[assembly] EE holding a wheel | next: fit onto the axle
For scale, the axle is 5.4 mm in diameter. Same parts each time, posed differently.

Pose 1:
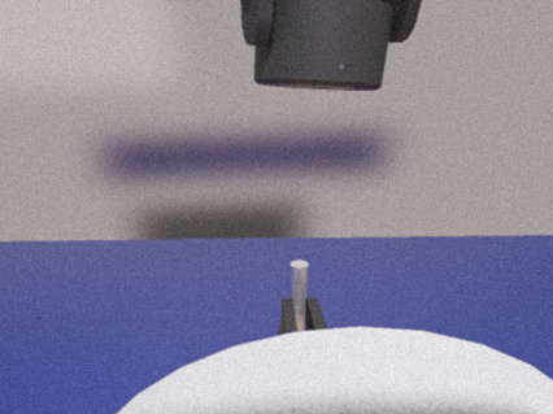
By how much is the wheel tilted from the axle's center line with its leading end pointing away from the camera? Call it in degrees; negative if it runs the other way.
-6.3
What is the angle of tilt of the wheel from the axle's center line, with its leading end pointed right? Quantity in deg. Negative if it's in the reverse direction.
-3.1
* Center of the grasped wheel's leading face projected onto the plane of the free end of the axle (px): (307, 273)

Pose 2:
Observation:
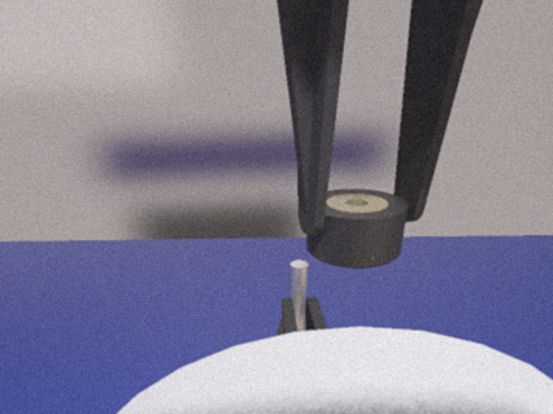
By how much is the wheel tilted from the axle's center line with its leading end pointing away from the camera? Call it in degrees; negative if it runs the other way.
+0.2
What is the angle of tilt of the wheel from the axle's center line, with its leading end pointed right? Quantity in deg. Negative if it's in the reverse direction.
+0.4
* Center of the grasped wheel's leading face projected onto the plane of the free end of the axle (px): (352, 251)

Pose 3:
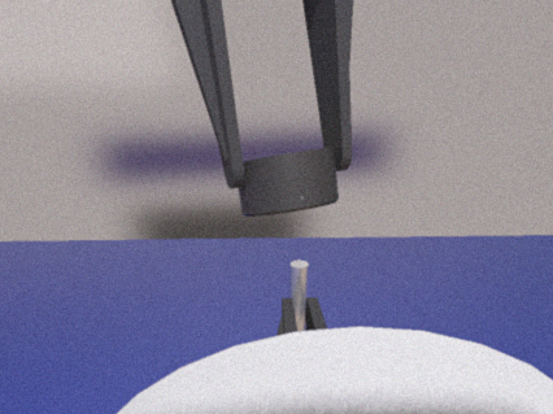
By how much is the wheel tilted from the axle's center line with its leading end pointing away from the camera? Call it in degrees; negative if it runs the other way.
-14.0
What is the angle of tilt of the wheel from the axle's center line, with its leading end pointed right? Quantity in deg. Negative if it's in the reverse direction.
+9.1
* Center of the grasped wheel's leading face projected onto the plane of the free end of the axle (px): (289, 251)

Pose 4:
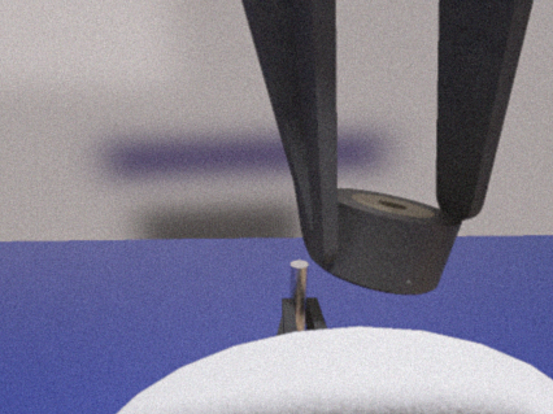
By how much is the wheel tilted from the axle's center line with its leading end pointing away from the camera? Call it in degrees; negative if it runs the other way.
-7.0
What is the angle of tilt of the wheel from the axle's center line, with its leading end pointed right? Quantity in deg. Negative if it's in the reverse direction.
-9.5
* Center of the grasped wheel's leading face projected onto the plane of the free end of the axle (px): (366, 311)

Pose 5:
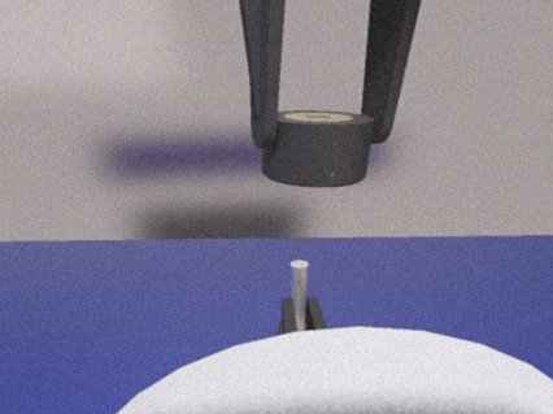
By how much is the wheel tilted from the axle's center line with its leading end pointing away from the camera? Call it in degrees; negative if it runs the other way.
-1.0
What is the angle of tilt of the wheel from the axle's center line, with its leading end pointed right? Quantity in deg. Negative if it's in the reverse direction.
-1.8
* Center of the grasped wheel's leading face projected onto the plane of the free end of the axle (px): (309, 255)

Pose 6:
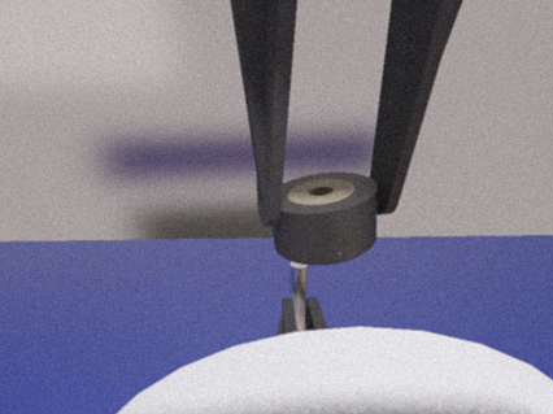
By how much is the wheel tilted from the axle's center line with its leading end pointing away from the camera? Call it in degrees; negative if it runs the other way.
+4.7
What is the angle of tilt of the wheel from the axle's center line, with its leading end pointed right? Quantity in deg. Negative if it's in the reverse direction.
+7.7
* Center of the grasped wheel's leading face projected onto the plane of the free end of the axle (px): (323, 265)

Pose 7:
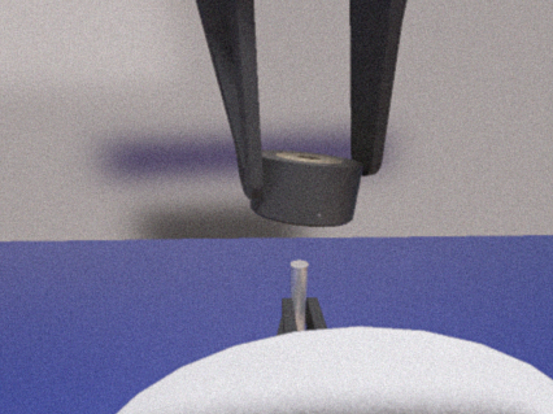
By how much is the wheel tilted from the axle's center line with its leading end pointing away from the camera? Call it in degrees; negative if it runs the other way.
-5.9
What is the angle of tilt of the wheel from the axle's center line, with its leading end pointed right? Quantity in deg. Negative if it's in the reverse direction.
-5.8
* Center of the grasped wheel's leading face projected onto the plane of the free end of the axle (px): (299, 263)

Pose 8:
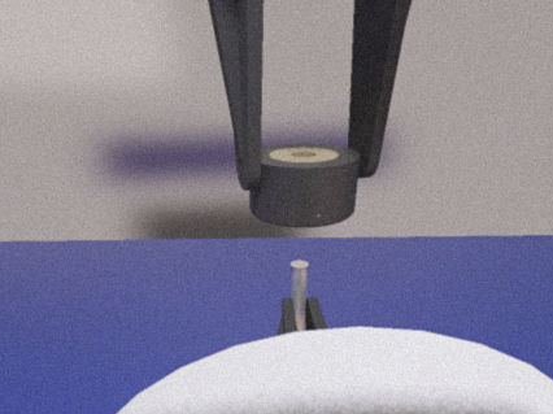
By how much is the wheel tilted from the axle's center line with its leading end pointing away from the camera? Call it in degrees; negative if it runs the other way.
0.0
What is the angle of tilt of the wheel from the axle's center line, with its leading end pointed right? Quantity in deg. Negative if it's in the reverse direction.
0.0
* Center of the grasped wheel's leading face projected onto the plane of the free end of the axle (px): (299, 264)
